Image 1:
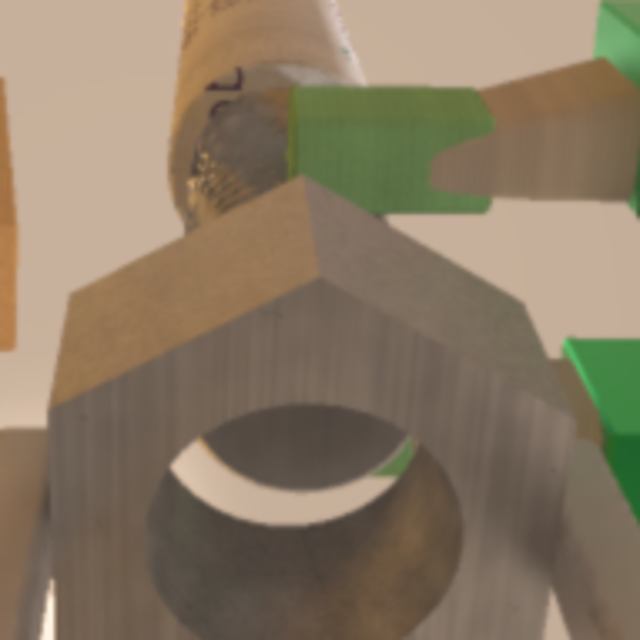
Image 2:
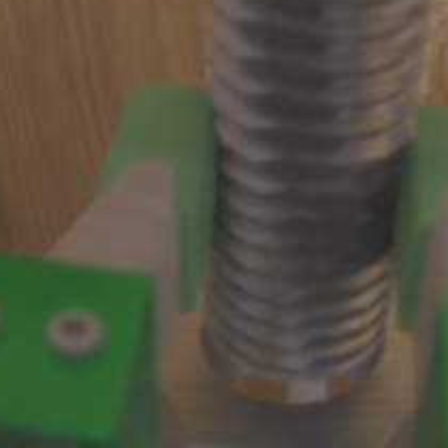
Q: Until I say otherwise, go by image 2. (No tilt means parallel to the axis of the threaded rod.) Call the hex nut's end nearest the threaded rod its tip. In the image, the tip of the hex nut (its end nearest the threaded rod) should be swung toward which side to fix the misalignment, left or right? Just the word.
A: right

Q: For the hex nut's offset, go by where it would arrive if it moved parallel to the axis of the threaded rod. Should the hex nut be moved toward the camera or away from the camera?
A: toward the camera
